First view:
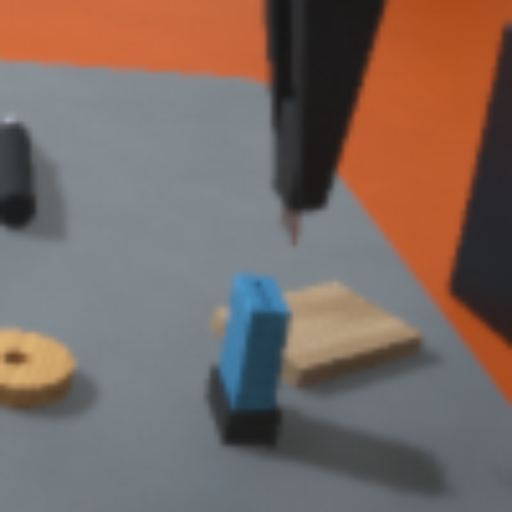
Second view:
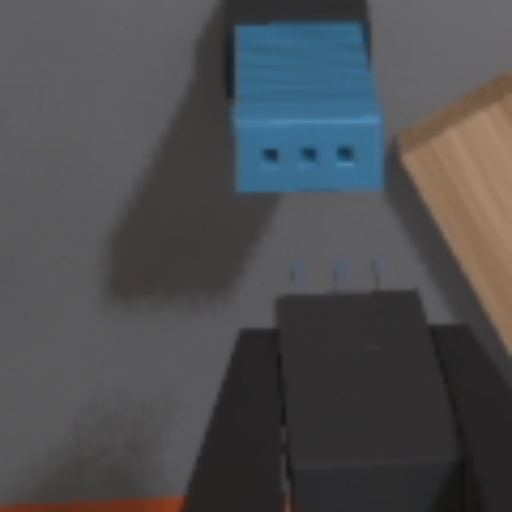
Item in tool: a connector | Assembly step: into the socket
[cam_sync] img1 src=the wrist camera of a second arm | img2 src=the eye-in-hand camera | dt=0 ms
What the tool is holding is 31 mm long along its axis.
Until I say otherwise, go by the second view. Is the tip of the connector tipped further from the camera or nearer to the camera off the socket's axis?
Further
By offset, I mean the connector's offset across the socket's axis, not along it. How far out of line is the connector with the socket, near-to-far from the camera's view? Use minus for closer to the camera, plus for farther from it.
+4.8 mm
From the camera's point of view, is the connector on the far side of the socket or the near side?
The far side
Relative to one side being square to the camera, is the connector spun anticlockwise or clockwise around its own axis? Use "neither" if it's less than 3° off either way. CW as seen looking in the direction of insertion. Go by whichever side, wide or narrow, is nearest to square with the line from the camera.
Clockwise
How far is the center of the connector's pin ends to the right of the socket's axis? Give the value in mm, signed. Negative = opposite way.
+2.4
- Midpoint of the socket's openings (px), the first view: (262, 292)
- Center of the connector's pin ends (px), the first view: (287, 235)
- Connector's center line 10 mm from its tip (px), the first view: (293, 195)
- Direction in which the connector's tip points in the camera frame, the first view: [-0.09, 0.93, 0.34]
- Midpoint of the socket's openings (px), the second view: (307, 157)
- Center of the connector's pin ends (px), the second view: (338, 265)
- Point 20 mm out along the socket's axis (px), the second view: (318, 266)
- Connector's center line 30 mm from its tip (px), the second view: (377, 488)
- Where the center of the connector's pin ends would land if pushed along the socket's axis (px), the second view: (329, 190)
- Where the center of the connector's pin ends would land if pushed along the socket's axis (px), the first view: (278, 288)
